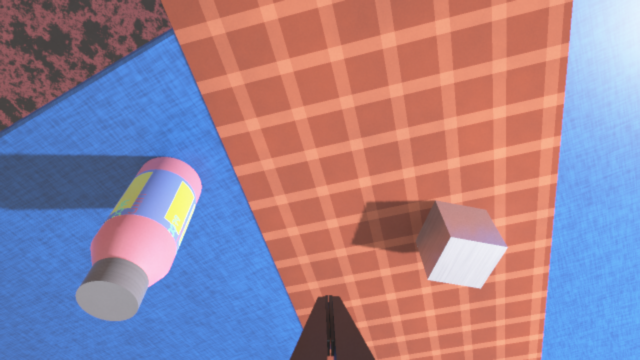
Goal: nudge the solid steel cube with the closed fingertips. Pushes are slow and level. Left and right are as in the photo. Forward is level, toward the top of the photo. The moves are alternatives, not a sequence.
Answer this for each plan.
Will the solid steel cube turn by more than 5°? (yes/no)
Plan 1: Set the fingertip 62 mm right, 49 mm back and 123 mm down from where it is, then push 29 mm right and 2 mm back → yes
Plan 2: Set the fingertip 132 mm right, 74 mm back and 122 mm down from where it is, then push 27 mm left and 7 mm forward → yes
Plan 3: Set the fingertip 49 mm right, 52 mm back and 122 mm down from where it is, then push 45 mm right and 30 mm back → yes
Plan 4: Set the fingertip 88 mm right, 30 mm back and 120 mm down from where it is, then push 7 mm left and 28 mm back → yes
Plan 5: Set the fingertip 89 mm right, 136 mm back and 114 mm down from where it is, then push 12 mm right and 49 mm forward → yes
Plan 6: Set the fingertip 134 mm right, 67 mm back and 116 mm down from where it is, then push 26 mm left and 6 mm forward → yes
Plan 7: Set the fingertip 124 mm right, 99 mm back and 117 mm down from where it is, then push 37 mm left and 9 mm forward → yes
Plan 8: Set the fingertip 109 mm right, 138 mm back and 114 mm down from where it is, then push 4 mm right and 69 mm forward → yes
